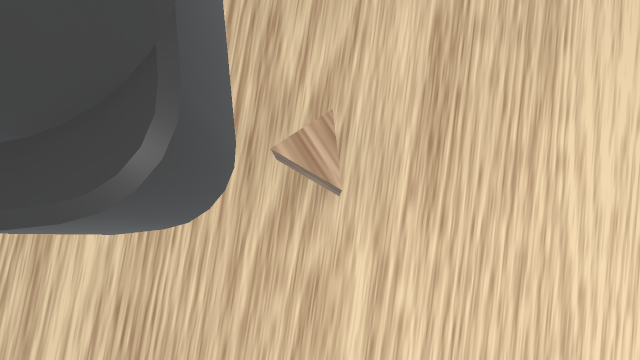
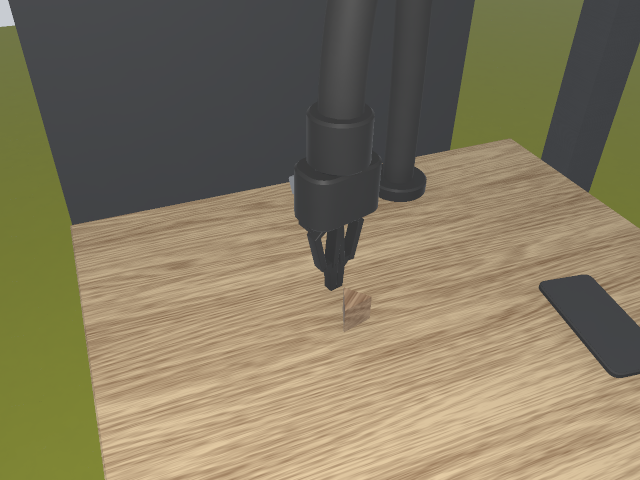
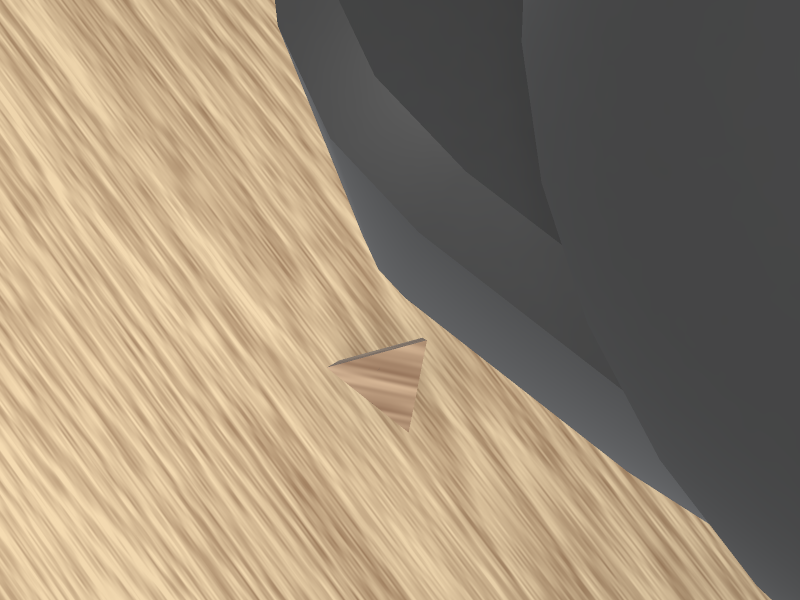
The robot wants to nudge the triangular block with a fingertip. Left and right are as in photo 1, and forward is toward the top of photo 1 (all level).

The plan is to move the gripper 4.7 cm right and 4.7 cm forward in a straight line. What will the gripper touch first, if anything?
Nothing
